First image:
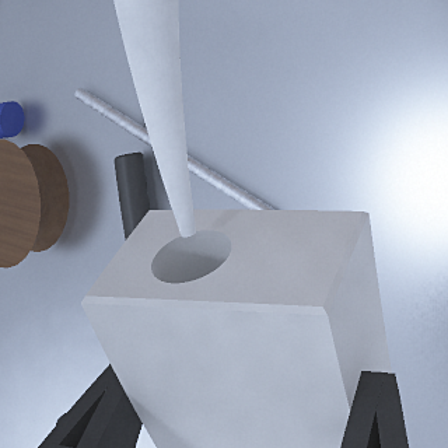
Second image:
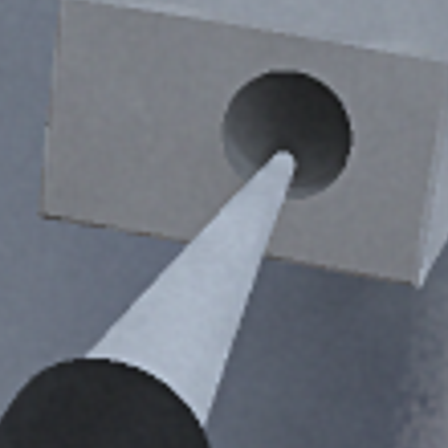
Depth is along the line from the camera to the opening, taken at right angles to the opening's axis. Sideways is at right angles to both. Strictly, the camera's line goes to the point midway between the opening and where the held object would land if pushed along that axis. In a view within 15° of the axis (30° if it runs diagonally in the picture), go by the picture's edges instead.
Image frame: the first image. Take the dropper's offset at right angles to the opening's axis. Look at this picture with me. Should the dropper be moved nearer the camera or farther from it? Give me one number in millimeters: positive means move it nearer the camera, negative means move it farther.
+2 mm
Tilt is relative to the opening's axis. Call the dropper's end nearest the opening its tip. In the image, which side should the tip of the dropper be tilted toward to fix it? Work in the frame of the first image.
Right
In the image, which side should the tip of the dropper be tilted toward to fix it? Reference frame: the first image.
Right
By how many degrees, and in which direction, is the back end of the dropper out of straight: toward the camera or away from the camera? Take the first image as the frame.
7°, away from the camera
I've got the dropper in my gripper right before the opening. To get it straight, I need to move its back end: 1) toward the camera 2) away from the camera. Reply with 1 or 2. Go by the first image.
1
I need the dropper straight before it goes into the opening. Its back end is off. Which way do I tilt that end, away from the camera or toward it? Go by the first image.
Toward the camera.
